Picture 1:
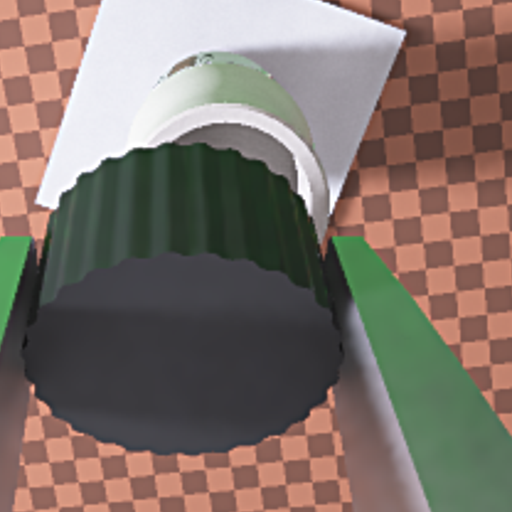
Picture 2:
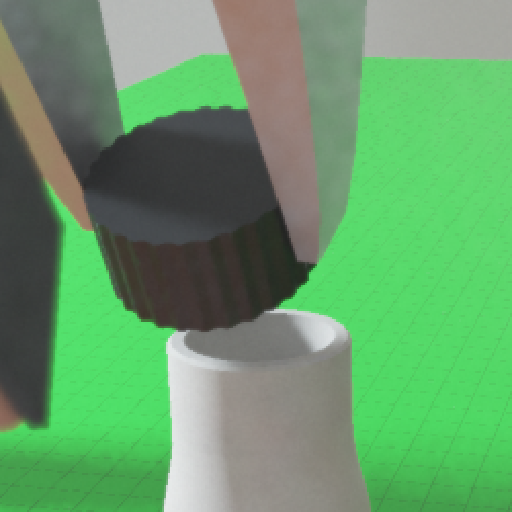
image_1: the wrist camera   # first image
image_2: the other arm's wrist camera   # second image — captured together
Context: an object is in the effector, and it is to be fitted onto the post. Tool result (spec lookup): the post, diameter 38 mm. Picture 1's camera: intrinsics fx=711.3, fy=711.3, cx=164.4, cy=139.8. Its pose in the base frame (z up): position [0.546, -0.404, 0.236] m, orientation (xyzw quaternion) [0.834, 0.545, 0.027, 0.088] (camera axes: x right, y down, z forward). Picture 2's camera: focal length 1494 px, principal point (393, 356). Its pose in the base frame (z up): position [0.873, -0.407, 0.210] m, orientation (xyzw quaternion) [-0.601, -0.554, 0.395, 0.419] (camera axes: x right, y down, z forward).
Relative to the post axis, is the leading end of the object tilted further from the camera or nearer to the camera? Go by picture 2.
further
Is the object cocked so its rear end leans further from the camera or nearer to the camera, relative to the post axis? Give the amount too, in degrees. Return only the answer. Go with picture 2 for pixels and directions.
24° nearer
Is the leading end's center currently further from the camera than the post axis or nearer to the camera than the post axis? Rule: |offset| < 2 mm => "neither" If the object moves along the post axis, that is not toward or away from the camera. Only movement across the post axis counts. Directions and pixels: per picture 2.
neither
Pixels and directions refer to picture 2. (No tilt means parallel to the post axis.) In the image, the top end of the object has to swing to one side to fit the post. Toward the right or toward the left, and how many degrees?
Toward the right, 9°
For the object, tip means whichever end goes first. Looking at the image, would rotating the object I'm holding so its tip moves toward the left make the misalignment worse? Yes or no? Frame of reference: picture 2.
No
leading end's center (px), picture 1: (180, 250)
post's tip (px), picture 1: (225, 207)
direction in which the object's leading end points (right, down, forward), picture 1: [0.00, -0.58, 0.81]
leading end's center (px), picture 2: (215, 258)
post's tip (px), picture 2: (259, 336)
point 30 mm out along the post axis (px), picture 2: (253, 194)
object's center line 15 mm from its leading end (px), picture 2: (200, 200)
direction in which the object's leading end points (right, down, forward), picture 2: [0.11, 0.71, 0.70]
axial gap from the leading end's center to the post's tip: 16.8 mm
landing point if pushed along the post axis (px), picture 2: (219, 336)
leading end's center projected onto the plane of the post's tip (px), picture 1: (182, 220)
